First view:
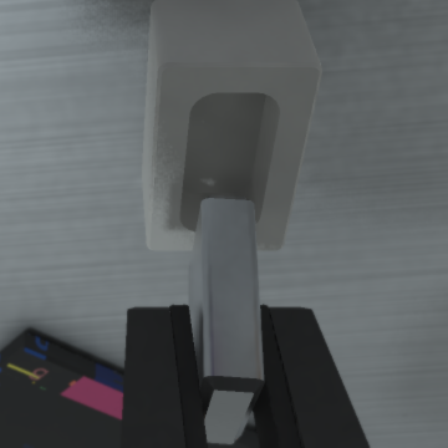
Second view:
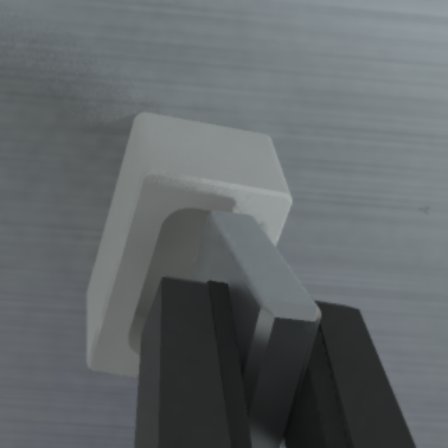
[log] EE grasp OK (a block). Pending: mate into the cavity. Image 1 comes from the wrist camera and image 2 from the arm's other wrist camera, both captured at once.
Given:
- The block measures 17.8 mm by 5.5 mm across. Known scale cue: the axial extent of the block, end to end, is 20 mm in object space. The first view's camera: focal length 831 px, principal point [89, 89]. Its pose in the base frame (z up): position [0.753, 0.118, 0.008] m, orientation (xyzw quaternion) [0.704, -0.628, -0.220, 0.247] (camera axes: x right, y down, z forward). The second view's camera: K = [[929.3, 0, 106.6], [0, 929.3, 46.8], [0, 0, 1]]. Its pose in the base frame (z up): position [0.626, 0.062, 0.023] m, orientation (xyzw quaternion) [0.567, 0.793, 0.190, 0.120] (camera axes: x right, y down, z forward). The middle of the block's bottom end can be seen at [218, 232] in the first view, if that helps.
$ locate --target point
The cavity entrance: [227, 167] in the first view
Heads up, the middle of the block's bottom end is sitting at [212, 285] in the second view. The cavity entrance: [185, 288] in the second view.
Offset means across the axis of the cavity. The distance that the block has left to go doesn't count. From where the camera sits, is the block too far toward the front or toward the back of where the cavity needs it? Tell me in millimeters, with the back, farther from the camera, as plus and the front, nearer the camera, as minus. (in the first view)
+4.8 mm
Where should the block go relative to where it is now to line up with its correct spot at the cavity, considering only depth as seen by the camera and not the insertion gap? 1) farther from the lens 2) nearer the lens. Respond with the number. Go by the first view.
2
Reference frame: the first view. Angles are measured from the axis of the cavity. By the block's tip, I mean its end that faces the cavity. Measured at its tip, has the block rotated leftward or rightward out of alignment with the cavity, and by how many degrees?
Rightward, 7°
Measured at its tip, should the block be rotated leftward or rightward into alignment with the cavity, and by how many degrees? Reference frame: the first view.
Leftward, 7°
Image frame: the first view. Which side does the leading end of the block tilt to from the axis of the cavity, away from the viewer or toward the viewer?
Toward
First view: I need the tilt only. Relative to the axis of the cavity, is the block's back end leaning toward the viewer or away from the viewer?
Away
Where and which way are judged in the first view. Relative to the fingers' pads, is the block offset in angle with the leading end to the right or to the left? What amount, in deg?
Right, 4°
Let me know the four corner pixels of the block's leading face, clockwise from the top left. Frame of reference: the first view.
[210, 194], [244, 196], [226, 266], [196, 264]
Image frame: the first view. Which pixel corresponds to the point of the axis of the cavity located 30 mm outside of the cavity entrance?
[272, 414]
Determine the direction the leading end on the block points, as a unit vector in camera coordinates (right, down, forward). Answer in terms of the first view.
[0.07, -0.78, 0.62]
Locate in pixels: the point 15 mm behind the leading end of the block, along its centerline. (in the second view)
[253, 365]
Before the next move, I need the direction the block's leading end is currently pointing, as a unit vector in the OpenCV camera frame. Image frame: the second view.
[-0.15, -0.24, 0.96]
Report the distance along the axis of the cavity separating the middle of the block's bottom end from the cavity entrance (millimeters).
5.1 mm
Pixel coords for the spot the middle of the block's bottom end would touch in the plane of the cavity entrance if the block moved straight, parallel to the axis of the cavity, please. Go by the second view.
[206, 254]
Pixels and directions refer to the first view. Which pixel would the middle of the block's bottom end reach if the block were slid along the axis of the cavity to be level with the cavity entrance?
[213, 199]
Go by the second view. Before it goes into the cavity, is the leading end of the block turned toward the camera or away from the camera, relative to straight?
away
